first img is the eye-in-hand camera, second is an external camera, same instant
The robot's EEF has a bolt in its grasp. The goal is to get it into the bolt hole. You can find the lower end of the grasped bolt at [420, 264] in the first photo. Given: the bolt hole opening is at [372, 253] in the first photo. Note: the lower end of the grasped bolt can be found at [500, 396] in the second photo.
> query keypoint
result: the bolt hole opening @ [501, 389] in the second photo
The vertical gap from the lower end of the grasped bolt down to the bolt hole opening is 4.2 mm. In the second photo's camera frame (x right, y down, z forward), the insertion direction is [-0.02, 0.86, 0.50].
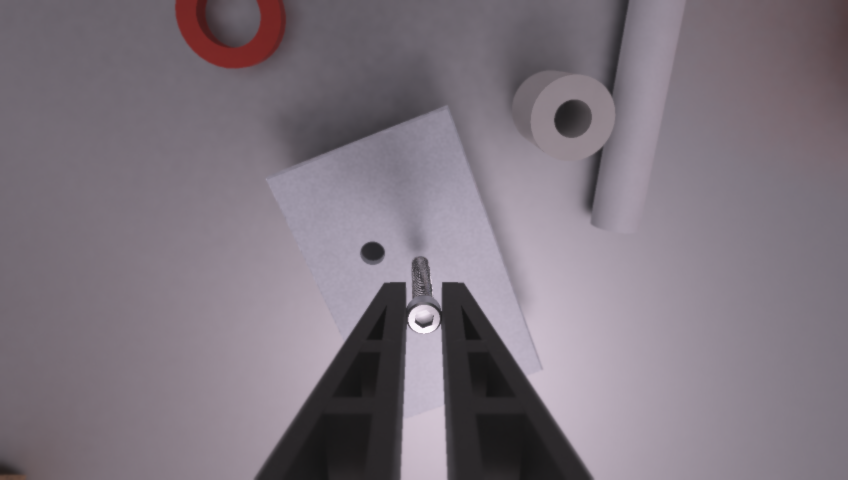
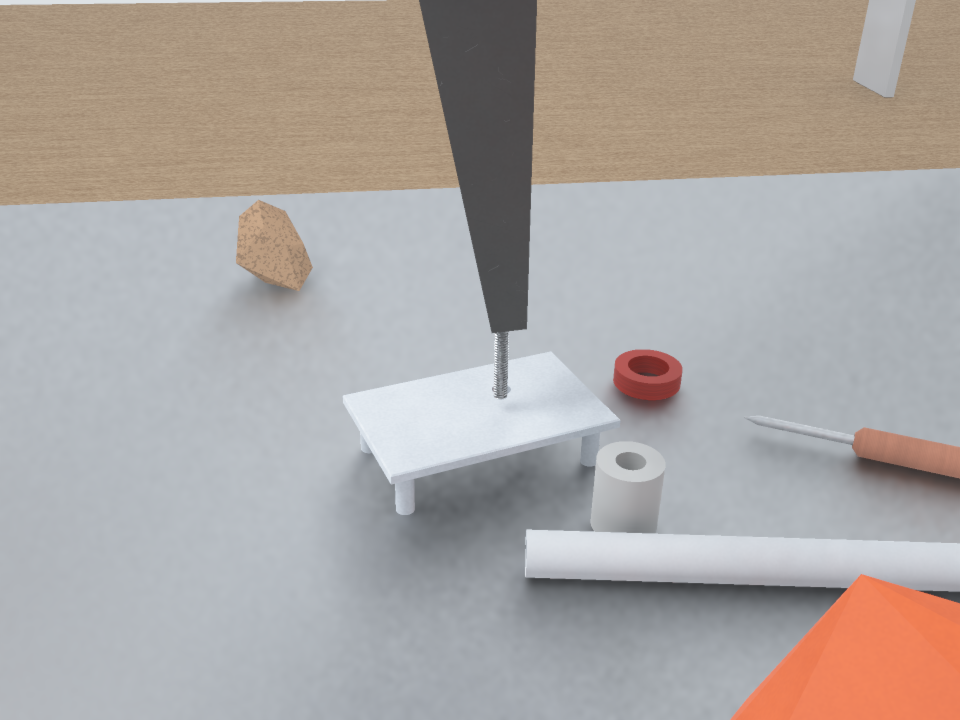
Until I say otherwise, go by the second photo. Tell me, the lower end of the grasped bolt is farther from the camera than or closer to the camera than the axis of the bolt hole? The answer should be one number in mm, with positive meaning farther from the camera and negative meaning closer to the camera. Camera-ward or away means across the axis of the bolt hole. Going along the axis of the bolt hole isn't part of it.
-10.4
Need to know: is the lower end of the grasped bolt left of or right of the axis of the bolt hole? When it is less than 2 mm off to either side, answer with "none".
none
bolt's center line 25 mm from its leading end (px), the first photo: [423, 315]
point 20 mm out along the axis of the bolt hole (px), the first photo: [368, 289]
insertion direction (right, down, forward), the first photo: [-0.05, -0.31, 0.95]
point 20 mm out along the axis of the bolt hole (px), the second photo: [503, 327]
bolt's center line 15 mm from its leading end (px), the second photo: [501, 348]
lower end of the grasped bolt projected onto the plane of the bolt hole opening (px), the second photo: [499, 409]
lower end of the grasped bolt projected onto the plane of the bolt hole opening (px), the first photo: [419, 257]
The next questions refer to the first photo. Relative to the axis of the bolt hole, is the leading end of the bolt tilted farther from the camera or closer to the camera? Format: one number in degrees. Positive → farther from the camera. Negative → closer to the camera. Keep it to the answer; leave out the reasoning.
0
